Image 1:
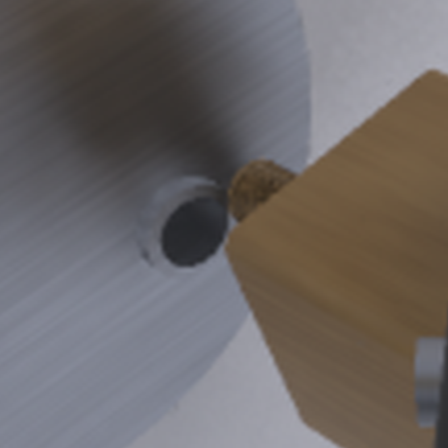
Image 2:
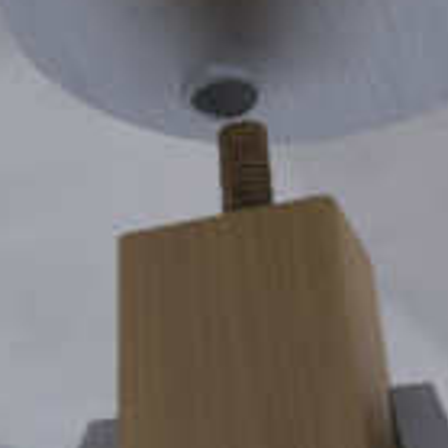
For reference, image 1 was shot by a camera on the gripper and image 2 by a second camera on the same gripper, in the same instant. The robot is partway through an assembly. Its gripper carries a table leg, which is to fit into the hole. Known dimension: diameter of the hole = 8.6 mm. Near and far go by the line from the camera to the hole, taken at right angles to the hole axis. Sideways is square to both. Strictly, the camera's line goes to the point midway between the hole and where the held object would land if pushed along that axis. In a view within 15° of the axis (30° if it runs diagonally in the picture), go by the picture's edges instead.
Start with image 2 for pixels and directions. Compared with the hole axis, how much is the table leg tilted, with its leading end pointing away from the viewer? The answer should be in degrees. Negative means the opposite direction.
-5.4
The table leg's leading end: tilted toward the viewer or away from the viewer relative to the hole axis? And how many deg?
Toward, 5.4°
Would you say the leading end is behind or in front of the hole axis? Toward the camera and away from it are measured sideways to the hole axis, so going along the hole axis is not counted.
Behind
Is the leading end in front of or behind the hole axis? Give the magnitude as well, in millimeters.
Behind, 7.2 mm
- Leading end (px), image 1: [253, 190]
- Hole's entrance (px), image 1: [195, 232]
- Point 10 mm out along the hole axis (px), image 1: [248, 272]
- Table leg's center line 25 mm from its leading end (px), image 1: [415, 278]
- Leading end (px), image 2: [242, 130]
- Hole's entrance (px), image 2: [219, 99]
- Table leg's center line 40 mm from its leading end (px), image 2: [265, 420]
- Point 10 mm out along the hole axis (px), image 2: [222, 159]
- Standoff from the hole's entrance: 1.2 mm
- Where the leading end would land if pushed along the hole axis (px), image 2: [241, 124]
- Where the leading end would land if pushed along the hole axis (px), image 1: [247, 186]
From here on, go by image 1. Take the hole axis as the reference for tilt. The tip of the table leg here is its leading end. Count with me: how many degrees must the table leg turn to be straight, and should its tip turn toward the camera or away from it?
2.9 degrees, away from the camera.
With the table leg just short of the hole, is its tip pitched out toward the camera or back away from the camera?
Out toward the camera
